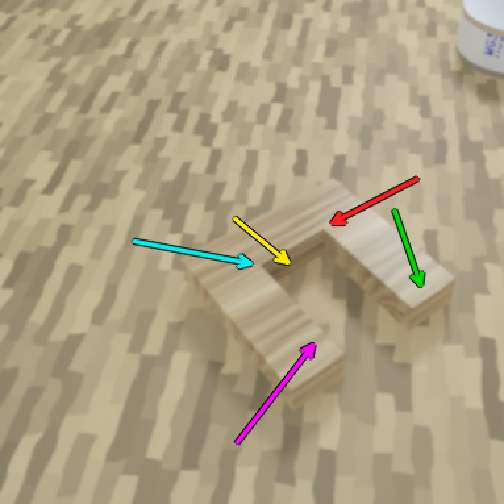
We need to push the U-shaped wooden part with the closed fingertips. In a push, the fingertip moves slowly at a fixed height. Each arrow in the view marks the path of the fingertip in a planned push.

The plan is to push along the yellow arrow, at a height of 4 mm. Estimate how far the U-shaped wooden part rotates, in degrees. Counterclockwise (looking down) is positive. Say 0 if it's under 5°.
0
